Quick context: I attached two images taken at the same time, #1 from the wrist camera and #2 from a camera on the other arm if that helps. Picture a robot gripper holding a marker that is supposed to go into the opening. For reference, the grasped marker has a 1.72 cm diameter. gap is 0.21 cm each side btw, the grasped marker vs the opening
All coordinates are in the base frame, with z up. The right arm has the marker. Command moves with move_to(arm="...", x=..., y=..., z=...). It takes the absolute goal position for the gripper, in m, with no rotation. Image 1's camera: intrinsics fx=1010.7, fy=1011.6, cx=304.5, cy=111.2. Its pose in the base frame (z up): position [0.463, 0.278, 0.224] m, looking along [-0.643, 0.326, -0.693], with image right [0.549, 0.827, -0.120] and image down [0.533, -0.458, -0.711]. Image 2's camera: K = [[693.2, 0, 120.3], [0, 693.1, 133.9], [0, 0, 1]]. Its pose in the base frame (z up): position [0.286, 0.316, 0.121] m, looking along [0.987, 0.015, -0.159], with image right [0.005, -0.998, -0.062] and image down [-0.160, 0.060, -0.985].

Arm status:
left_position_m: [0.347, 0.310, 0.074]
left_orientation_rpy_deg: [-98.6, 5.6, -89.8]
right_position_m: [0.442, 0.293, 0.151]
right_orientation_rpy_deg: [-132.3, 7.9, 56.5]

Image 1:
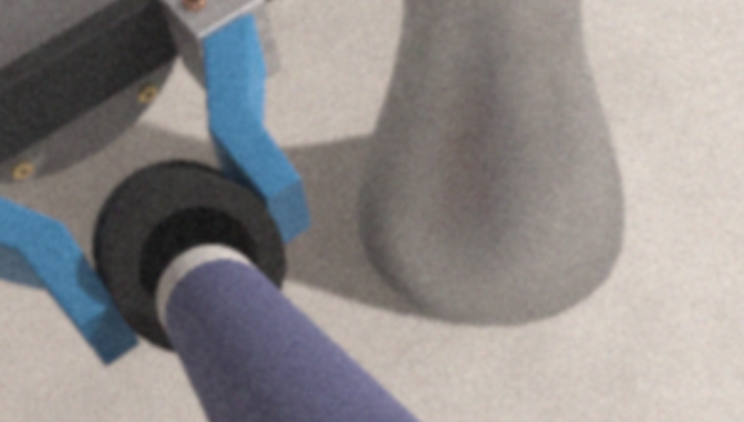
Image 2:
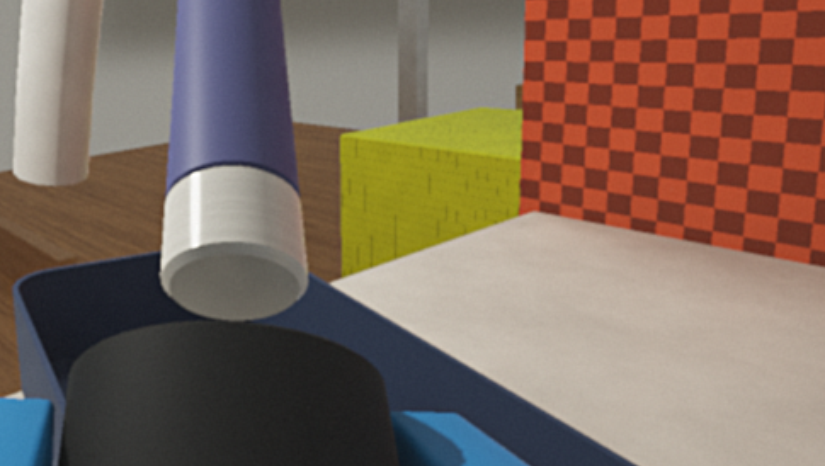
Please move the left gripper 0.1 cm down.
move_to(arm="left", x=0.347, y=0.310, z=0.073)
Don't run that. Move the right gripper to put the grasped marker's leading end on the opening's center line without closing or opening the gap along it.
move_to(arm="right", x=0.441, y=0.295, z=0.153)
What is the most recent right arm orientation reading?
[-132.3, 7.9, 56.5]
